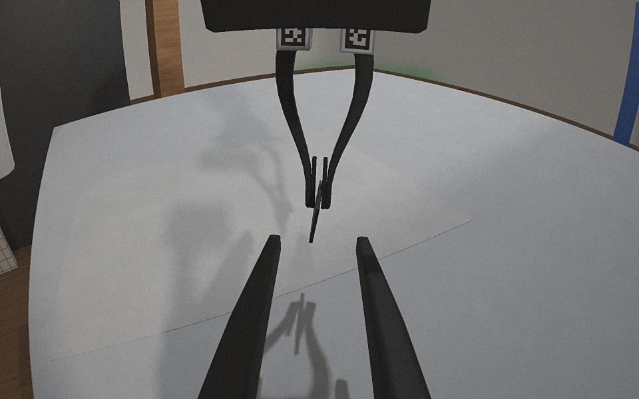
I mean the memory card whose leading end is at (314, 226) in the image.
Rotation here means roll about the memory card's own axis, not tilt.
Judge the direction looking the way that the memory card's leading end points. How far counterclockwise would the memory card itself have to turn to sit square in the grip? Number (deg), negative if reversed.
-8
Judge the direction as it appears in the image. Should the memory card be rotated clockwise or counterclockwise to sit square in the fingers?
Counterclockwise
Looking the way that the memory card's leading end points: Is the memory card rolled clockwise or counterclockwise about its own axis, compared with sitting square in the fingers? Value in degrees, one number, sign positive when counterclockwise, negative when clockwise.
8
